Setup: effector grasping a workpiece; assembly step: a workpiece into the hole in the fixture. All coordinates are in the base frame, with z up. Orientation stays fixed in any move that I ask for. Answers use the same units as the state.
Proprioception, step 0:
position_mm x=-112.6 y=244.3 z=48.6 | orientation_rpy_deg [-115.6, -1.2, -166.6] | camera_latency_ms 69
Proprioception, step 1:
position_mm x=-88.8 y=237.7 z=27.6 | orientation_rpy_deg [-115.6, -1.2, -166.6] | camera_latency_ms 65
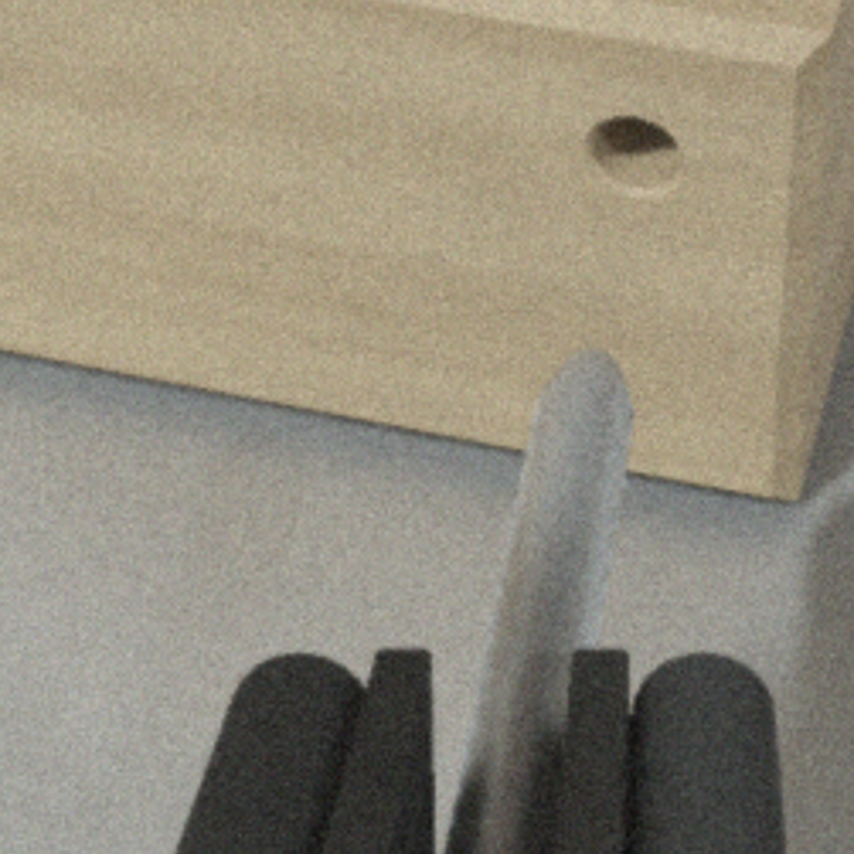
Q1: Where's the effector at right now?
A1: x=-88.8 y=237.7 z=27.6

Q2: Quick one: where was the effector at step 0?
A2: x=-112.6 y=244.3 z=48.6
